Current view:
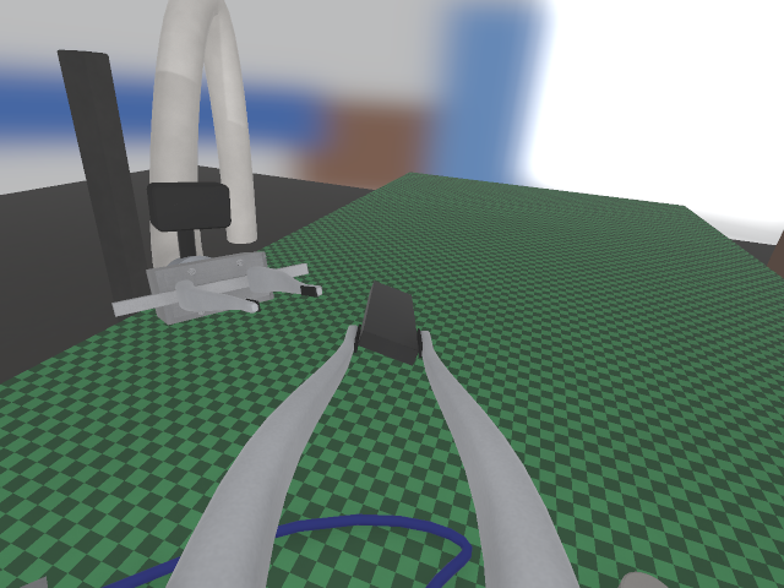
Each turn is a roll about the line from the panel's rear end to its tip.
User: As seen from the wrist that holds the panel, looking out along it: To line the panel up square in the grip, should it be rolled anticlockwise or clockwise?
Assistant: Anticlockwise
